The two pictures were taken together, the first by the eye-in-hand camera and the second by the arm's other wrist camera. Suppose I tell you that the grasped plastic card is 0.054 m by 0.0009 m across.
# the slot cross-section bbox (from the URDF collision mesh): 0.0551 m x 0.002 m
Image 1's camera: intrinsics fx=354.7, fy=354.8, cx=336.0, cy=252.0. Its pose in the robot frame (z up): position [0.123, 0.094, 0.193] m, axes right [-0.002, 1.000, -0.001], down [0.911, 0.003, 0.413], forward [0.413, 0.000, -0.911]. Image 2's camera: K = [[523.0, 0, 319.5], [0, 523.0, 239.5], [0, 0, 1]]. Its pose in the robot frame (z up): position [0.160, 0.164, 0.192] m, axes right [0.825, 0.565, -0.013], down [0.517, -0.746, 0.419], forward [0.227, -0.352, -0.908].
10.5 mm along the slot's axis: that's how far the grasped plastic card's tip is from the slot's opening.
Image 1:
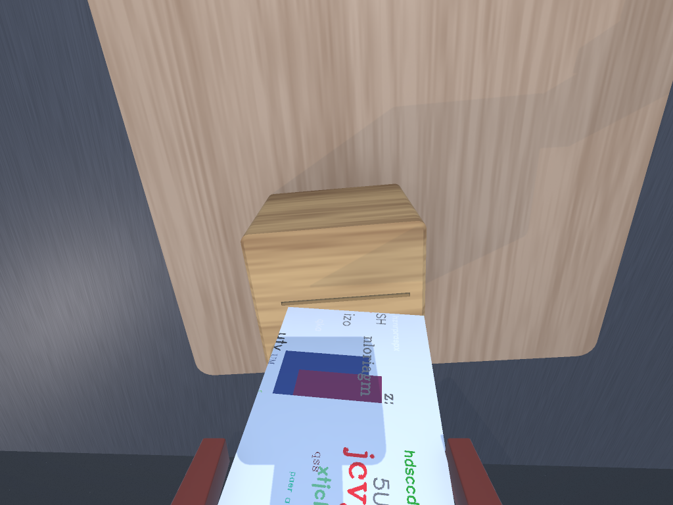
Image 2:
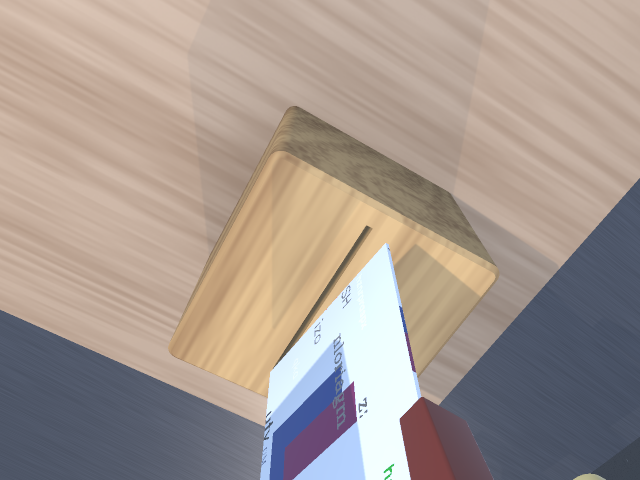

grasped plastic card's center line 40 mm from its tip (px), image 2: [327, 443]
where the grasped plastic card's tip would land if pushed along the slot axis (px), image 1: [353, 297]
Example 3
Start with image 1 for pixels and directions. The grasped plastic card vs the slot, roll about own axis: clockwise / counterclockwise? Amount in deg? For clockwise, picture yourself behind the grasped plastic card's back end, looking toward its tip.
clockwise, 5°
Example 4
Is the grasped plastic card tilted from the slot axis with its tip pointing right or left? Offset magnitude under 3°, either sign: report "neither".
right
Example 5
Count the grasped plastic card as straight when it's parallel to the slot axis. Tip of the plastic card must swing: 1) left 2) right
1
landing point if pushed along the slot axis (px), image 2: [324, 293]
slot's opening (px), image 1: [345, 299]
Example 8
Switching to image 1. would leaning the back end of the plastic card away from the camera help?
no
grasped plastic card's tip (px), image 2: [324, 313]
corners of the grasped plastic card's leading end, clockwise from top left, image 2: [382, 246], [385, 247], [275, 370], [272, 368]
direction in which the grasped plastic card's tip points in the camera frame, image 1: [0.11, -0.50, 0.86]
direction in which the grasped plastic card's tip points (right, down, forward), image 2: [-0.01, -0.54, 0.84]
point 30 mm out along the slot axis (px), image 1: [347, 344]
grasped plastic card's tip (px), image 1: [354, 311]
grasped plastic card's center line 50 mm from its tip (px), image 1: [343, 427]
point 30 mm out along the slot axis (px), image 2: [317, 370]
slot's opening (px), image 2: [319, 303]
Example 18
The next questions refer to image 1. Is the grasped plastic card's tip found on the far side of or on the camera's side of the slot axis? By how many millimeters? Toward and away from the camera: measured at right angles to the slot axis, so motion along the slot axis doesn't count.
camera's side, 0.4 mm
